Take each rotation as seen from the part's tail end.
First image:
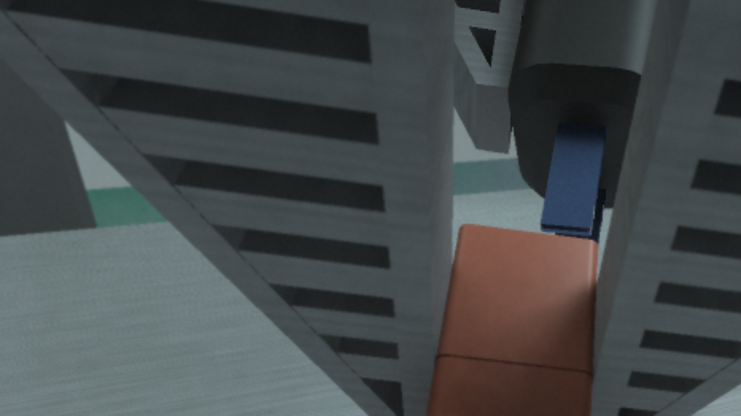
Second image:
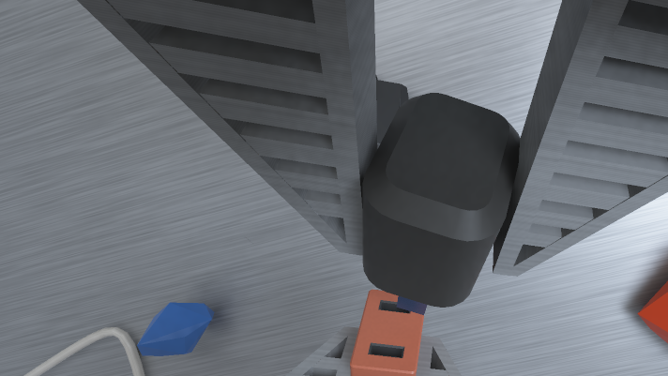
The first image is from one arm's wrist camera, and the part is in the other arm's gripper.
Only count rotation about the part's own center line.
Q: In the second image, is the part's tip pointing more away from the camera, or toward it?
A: away

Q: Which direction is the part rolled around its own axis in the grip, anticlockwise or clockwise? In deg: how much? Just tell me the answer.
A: 9 degrees clockwise

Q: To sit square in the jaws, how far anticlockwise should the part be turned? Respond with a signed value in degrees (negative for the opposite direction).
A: 9
